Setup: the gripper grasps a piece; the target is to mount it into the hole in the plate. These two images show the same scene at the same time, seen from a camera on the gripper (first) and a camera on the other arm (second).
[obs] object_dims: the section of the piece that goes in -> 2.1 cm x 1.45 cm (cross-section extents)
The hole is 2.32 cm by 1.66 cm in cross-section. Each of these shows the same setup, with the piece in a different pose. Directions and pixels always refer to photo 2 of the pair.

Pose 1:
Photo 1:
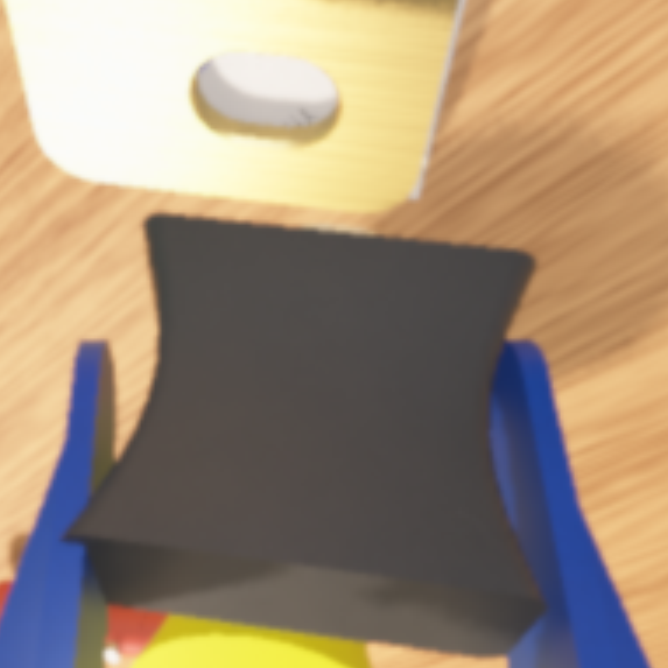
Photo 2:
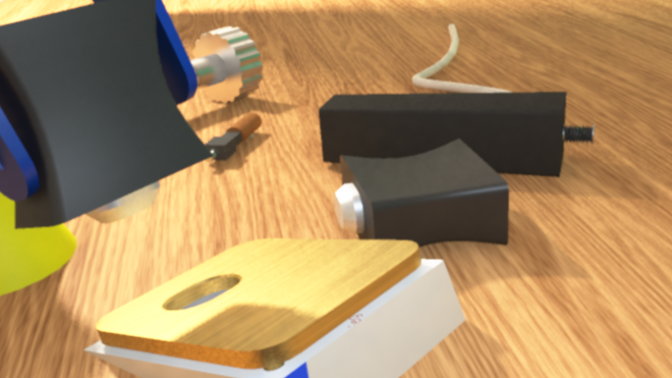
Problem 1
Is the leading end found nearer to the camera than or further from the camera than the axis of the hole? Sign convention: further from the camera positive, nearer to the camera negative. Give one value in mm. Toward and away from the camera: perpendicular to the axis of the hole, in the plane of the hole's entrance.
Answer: -8.1
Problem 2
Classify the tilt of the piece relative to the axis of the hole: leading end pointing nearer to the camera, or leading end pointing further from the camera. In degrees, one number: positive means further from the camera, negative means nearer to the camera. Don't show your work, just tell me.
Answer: -1
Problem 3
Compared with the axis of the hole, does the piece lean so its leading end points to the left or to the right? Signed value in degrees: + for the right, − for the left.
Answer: 2
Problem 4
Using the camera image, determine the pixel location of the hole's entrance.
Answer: [202, 291]

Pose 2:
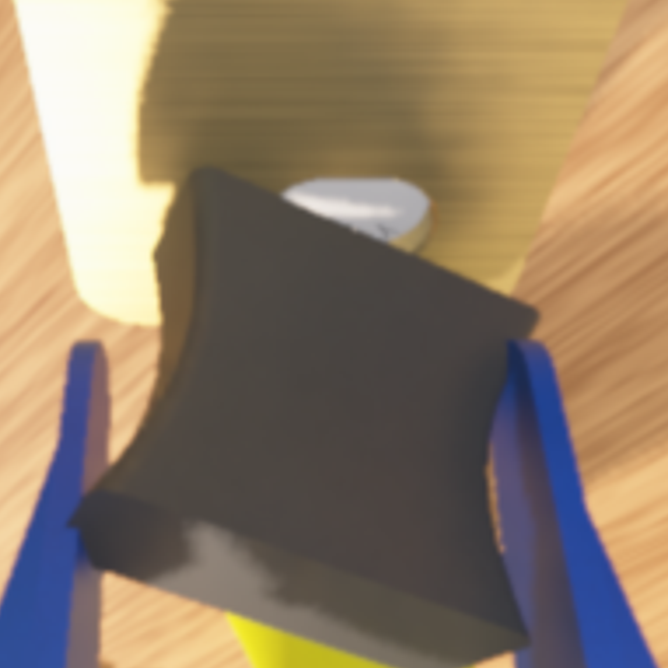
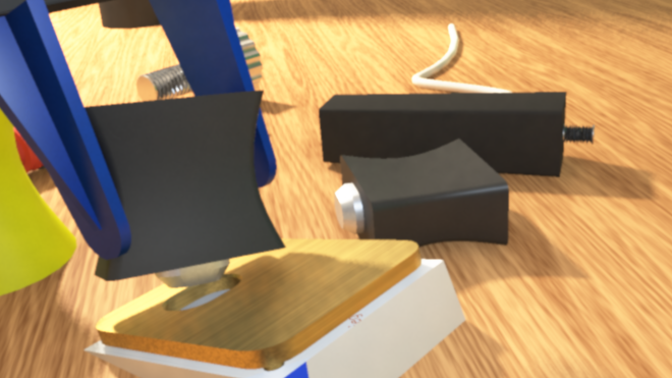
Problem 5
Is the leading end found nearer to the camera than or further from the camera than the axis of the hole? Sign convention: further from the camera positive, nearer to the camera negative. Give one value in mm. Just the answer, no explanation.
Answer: 1.9
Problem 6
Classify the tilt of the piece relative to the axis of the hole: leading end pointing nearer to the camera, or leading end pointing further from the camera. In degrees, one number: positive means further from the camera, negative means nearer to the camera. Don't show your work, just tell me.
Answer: -8
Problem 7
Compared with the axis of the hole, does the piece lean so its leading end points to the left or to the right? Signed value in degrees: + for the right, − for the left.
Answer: -9
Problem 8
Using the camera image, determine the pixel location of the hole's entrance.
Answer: [202, 291]

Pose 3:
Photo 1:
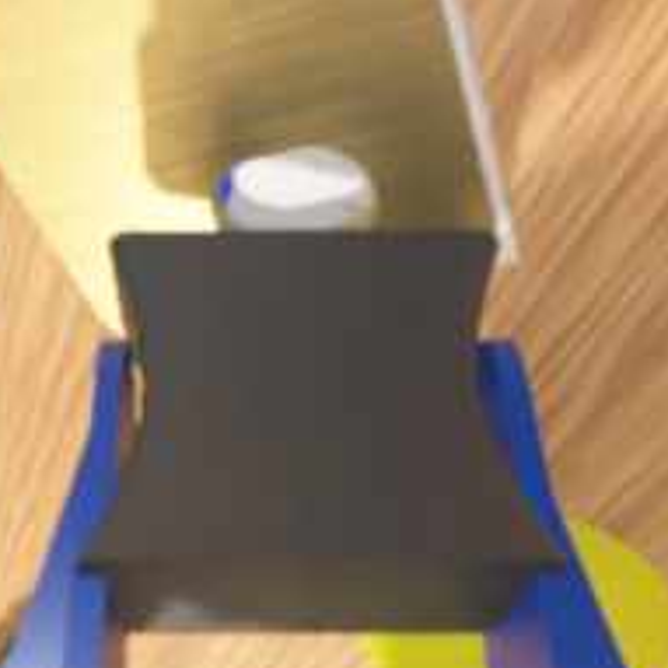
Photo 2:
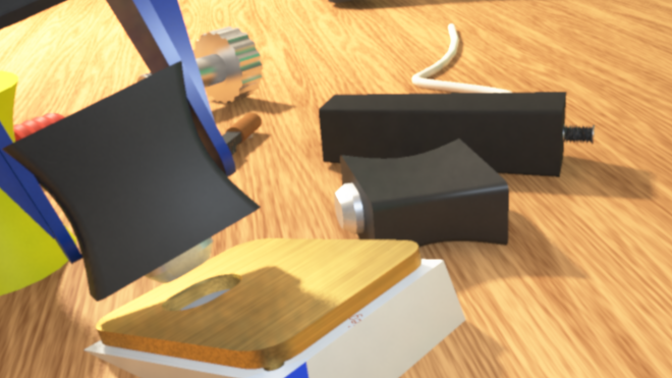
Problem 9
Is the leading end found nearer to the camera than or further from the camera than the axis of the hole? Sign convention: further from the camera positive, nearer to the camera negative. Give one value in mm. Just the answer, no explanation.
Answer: 1.9
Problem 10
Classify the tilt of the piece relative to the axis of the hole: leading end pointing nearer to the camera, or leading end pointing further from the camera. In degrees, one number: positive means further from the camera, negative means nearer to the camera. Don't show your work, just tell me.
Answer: -5
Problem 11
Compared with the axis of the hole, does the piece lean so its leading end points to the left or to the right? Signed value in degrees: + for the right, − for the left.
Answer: 11
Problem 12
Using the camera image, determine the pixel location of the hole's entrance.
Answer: [202, 291]

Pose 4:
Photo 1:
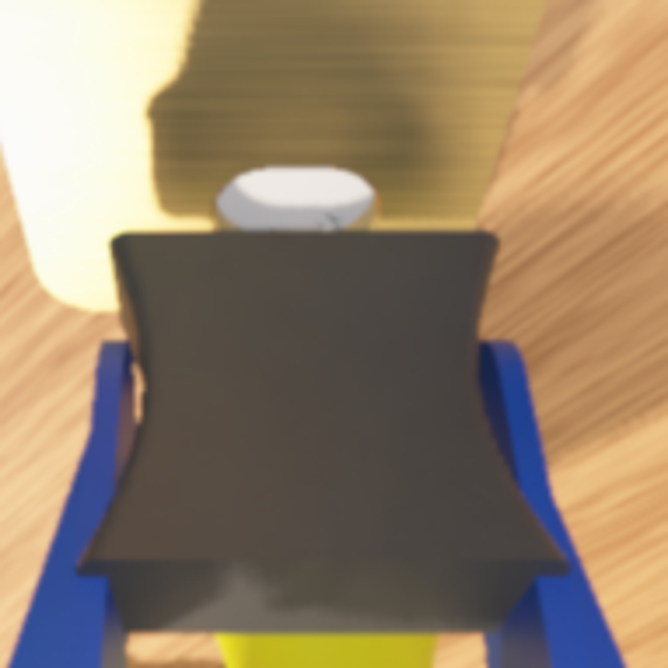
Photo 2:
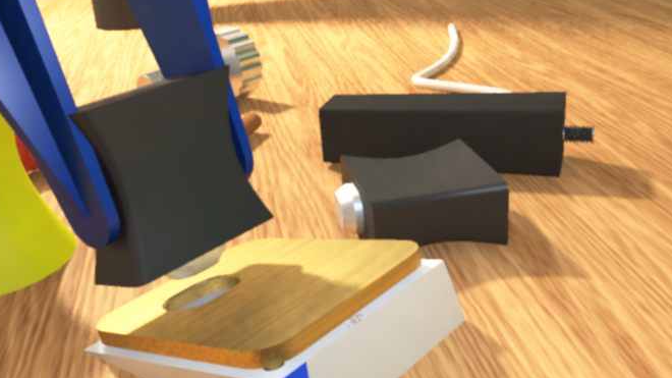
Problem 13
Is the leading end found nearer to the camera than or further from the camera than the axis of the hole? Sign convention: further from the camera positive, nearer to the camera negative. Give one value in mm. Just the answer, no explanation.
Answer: 0.0
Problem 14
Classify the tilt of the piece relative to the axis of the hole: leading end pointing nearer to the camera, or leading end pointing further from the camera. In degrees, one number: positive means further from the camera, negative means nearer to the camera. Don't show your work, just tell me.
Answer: 0
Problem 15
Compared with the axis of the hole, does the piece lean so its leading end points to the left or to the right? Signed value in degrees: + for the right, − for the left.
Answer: 0
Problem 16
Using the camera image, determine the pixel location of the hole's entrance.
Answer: [202, 291]

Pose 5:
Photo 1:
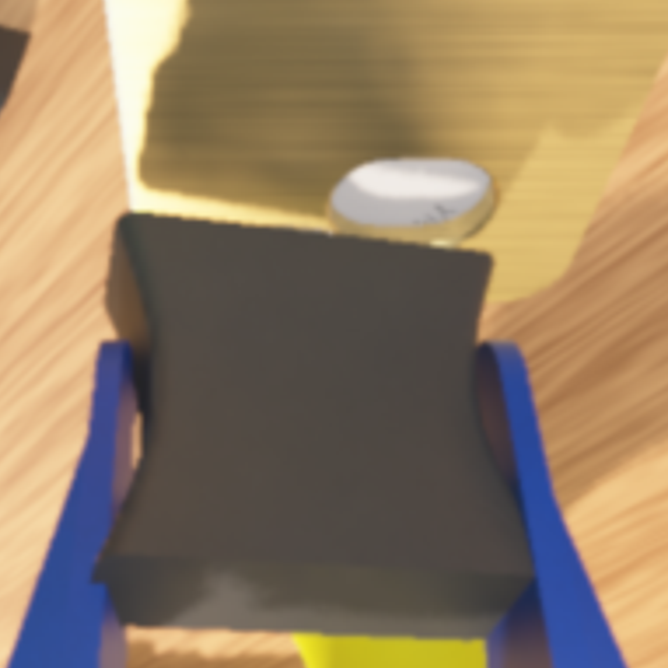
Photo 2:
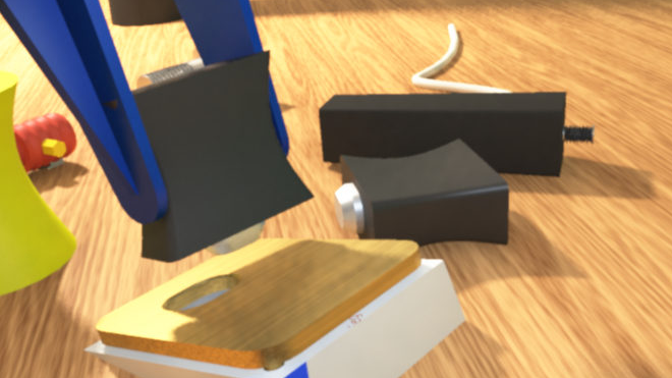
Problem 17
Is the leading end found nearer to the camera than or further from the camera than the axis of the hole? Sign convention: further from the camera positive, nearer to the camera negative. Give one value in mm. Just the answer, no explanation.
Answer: 11.2
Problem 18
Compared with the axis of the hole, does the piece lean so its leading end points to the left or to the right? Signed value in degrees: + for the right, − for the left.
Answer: 2
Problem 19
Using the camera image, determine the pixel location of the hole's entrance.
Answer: [202, 291]

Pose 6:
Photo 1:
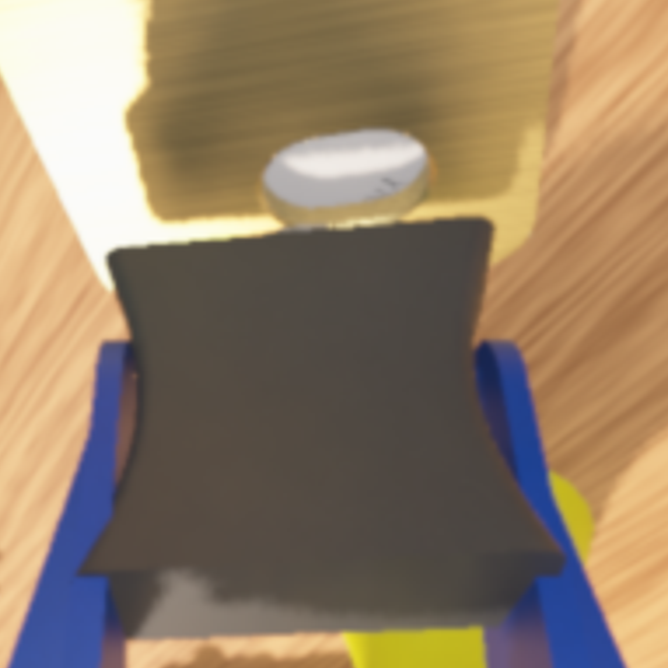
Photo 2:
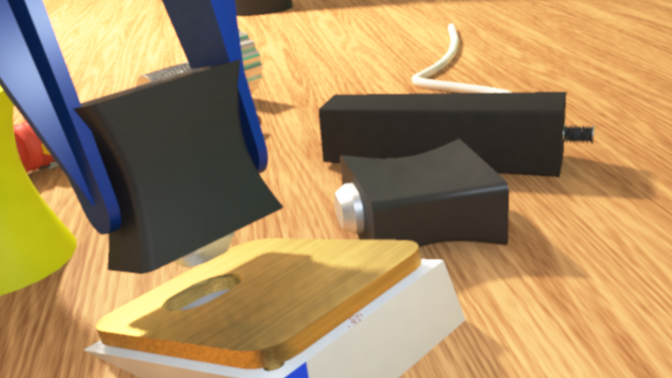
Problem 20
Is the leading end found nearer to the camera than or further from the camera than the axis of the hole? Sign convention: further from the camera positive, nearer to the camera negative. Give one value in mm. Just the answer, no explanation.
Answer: 8.0
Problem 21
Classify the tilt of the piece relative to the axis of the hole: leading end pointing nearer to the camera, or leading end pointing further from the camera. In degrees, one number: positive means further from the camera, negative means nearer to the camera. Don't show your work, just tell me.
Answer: 0
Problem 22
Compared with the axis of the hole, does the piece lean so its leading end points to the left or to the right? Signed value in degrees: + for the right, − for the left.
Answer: 0
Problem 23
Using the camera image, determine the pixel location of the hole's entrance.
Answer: [202, 291]
